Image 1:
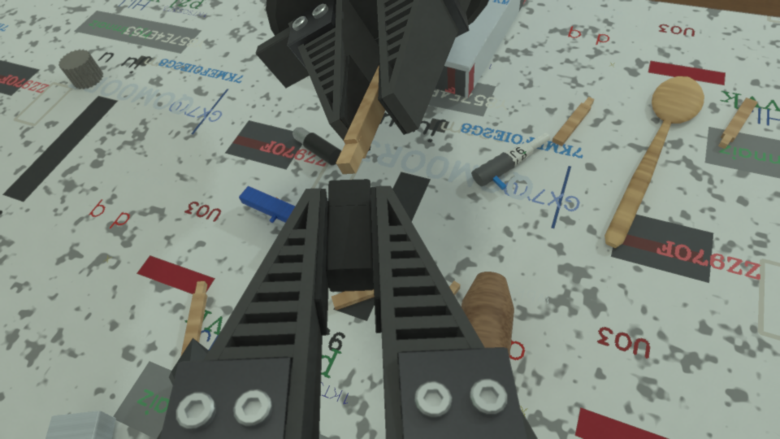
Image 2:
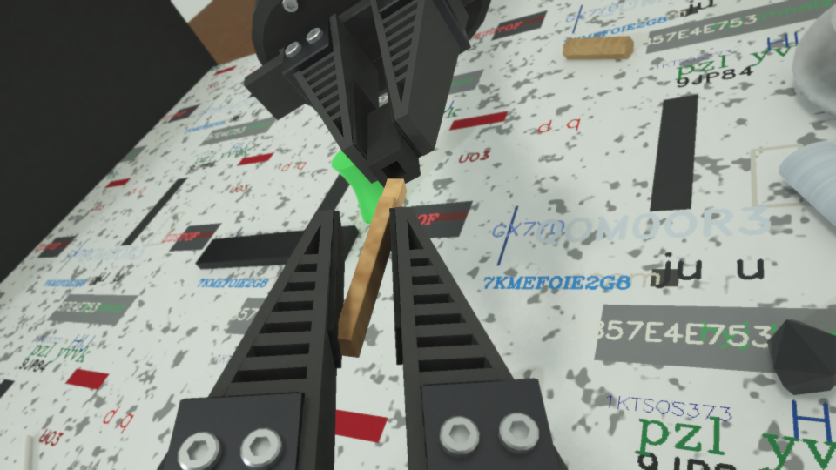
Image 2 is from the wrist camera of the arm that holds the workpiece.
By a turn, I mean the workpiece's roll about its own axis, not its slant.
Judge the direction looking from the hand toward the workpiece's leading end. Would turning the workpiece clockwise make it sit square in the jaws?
yes
